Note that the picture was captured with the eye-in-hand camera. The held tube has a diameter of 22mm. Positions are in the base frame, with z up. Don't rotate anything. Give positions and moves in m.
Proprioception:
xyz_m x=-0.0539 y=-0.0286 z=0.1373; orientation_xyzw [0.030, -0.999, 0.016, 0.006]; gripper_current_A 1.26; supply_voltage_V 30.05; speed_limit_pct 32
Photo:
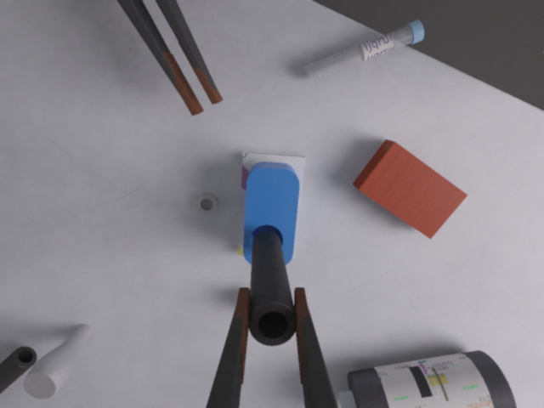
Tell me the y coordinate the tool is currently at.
-0.0286 m
